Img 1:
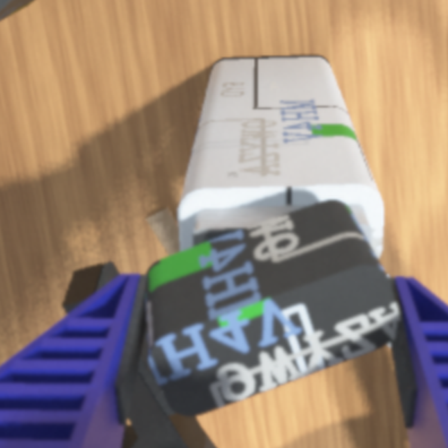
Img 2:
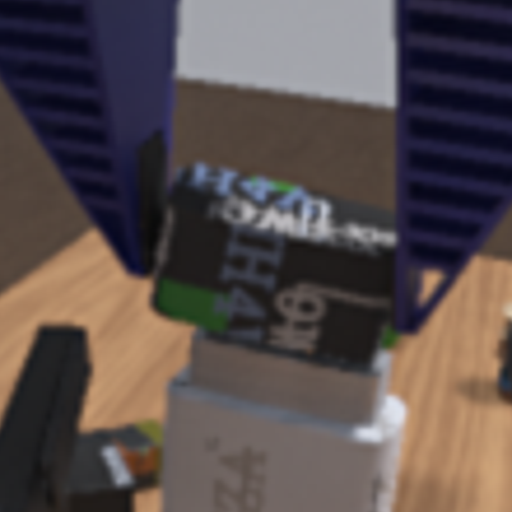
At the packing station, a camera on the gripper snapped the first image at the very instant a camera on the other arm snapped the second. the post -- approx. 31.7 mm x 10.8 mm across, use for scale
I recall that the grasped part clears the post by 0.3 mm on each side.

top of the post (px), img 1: (282, 254)
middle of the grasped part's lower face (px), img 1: (256, 265)
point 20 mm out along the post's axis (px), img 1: (286, 316)
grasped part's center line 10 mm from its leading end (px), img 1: (266, 302)
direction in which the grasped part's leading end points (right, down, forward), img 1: [-0.19, -0.35, 0.92]
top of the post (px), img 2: (291, 345)
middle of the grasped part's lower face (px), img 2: (266, 315)
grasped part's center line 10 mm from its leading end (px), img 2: (279, 262)
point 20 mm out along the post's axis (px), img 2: (303, 227)
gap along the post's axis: 4 mm
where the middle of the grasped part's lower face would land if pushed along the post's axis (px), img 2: (263, 339)
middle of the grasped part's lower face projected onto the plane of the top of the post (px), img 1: (256, 254)

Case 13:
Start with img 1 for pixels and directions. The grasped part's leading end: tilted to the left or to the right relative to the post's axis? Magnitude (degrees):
9.7° left

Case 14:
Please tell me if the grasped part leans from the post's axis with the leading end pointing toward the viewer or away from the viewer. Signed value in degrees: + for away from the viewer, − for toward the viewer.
-7.2

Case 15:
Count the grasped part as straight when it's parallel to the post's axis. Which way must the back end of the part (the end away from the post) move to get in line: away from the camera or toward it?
Toward it

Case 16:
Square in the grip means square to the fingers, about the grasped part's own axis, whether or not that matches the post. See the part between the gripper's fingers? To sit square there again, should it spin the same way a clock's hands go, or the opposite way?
It should spin the same way as a clock's hands, by 16.9°.

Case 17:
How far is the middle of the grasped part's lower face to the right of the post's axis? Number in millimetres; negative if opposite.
-5

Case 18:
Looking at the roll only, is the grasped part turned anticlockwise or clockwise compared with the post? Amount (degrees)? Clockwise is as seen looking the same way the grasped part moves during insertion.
15.4° anticlockwise

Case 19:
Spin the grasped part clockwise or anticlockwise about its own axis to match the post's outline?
clockwise
